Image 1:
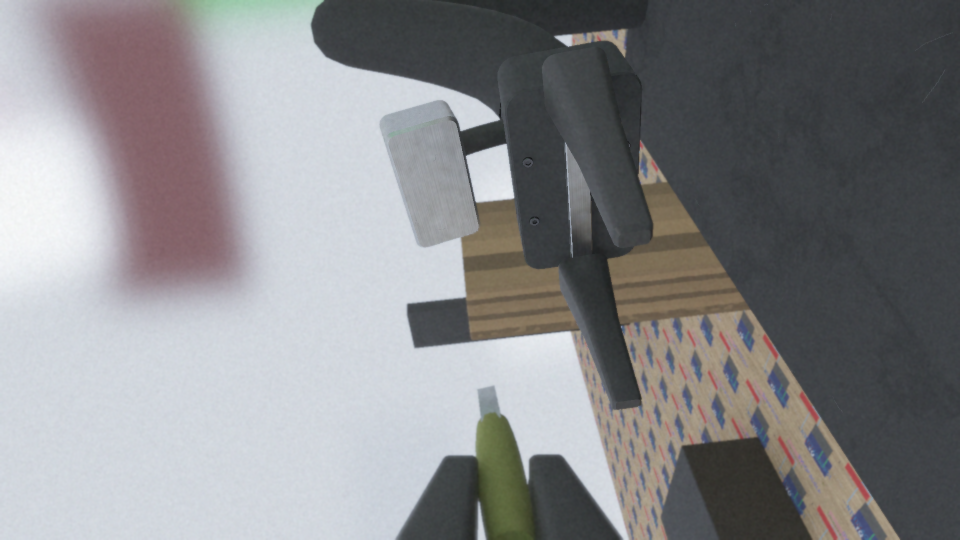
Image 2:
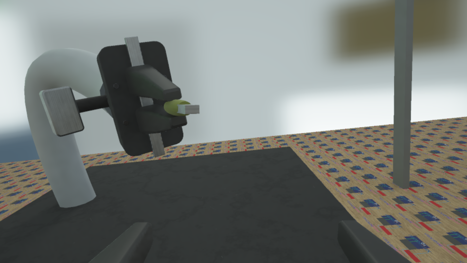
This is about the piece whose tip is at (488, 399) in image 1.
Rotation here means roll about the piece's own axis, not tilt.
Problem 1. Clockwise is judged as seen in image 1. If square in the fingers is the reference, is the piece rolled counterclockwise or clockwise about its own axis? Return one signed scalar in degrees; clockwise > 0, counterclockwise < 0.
-11
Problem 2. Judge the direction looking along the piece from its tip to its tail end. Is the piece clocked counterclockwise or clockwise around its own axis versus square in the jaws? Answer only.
Clockwise
